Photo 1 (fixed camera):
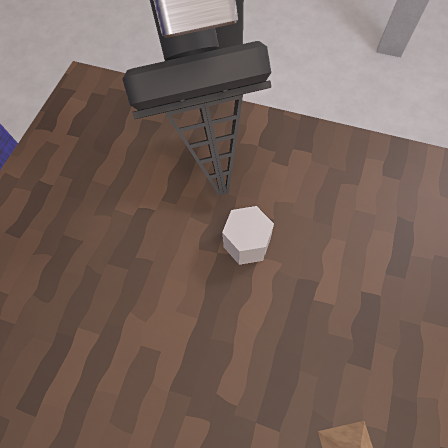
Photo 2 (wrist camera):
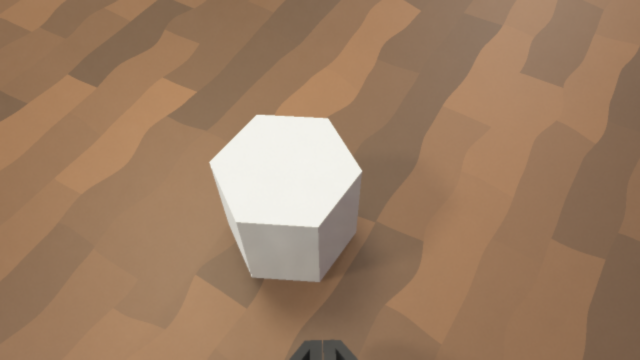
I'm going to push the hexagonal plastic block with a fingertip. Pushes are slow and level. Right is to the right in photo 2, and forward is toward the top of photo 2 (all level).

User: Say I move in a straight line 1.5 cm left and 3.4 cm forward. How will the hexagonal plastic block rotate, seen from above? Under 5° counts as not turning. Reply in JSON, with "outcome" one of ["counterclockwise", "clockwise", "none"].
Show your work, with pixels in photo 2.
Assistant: The push goes from (322, 348) to (271, 229).
In photo 2, it goes mostly up.
The center of mass is at (288, 200).
The push's line passes left of the center of mass.
Pushing up, left of the center of mass, turns it clockwise.
Answer: {"outcome": "clockwise"}
